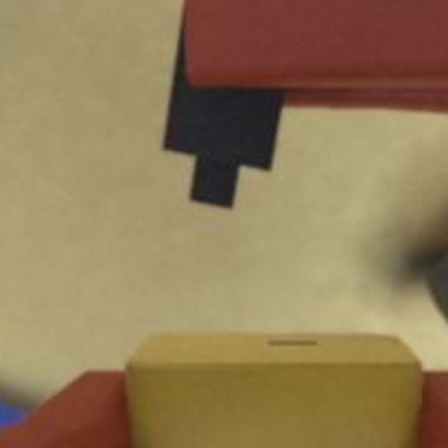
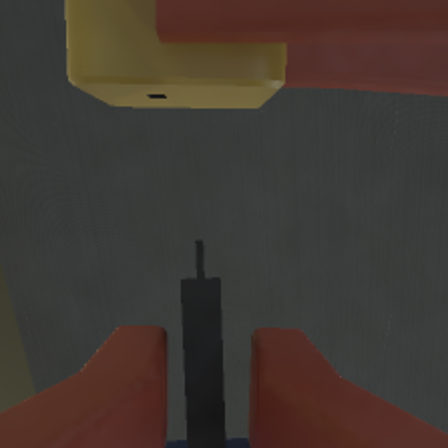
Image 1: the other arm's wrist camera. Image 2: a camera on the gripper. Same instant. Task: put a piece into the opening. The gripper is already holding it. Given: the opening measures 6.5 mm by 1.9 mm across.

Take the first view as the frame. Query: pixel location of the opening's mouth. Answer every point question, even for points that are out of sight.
(293, 343)
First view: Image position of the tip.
(210, 205)
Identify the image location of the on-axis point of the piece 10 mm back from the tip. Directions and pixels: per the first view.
(224, 124)
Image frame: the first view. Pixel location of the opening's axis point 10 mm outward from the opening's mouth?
(293, 271)
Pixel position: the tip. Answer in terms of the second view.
(199, 241)
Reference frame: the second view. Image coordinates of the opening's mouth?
(156, 96)
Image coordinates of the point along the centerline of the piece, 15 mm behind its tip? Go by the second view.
(203, 343)
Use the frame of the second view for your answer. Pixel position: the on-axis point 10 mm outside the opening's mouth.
(157, 179)
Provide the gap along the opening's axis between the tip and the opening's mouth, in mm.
19
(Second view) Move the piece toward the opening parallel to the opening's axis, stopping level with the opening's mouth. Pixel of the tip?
(201, 103)
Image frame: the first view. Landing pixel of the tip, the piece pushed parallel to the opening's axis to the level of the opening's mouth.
(213, 350)
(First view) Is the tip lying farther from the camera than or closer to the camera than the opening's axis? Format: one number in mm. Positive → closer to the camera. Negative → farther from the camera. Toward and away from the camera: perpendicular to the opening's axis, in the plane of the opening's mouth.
5
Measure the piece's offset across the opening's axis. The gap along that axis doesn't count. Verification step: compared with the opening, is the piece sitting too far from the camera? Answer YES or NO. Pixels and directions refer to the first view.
NO
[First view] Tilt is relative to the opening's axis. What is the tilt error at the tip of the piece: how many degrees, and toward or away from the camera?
3° away from the camera
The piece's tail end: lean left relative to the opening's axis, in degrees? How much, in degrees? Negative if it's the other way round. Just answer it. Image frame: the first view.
-11
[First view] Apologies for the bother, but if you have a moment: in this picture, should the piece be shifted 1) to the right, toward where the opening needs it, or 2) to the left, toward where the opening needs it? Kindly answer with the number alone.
1
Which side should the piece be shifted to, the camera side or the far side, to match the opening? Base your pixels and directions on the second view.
The camera side, 11 mm.
